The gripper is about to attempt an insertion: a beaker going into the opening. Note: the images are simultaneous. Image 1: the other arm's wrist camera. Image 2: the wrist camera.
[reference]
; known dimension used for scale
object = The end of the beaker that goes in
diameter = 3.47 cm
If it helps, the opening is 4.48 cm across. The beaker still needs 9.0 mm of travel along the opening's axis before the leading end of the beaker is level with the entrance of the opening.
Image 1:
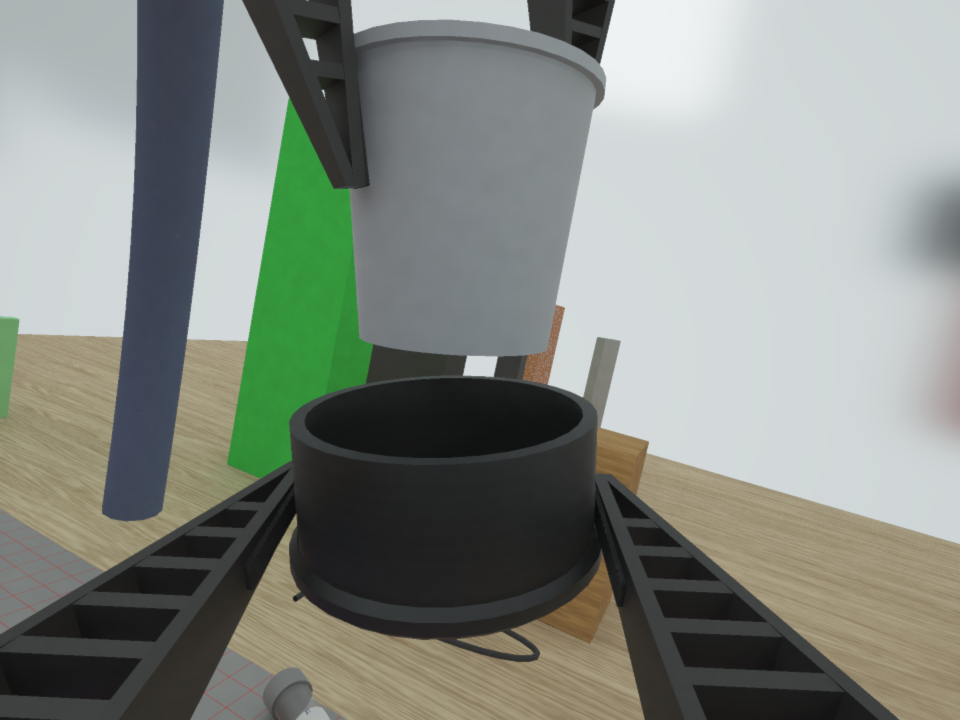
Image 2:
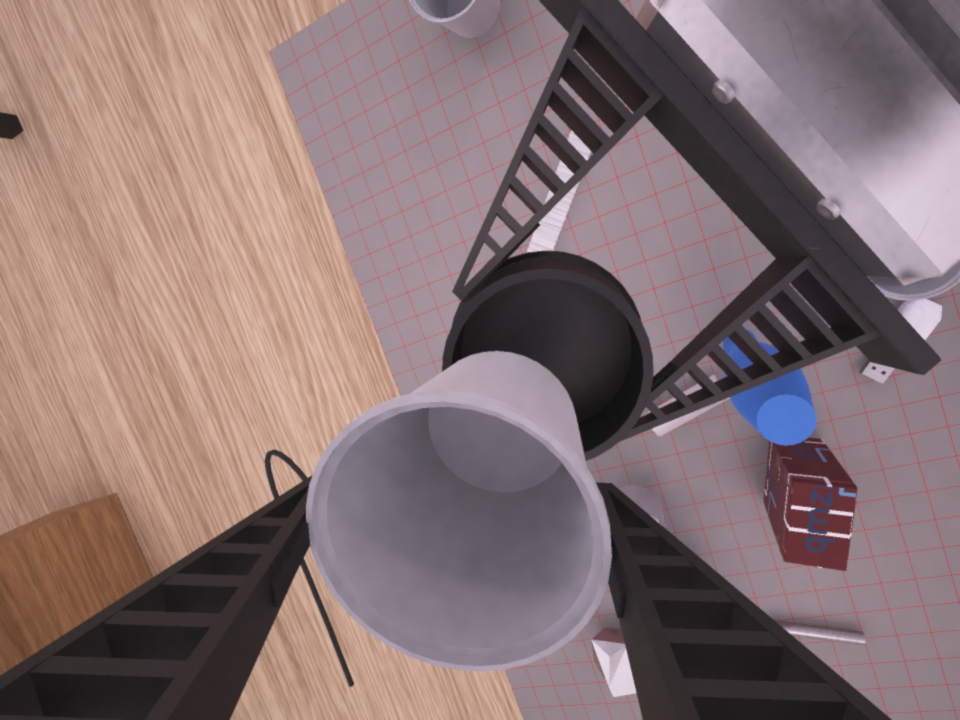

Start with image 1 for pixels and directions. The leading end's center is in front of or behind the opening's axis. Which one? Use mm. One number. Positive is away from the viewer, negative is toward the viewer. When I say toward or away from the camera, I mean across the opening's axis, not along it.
13.8

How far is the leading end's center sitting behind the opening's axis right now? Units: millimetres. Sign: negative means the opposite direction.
13.8

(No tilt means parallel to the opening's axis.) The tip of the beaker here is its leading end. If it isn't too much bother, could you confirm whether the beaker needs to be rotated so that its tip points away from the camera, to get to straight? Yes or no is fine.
Yes

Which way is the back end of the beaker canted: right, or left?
It's canted right.

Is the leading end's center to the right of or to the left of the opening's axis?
Right
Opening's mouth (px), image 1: [445, 408]
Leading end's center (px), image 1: [454, 340]
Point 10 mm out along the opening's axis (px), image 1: [444, 348]
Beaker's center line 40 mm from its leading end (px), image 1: [468, 115]
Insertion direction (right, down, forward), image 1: [0.01, 0.98, 0.19]
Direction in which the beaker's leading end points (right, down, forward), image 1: [-0.07, 0.99, 0.16]
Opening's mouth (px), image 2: [545, 373]
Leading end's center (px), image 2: [499, 425]
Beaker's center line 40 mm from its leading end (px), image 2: [459, 521]
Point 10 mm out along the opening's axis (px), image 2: [545, 388]
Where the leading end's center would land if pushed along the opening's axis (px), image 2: [501, 409]
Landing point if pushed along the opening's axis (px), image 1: [455, 387]

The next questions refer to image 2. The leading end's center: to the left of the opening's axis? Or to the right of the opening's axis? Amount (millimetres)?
Left, 9.5 mm

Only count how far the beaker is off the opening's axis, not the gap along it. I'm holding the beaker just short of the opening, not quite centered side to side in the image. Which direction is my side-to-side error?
Leftward.

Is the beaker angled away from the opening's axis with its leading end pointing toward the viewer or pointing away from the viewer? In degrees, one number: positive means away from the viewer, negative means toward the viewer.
1

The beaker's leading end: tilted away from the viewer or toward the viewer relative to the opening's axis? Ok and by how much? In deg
Away, 1°
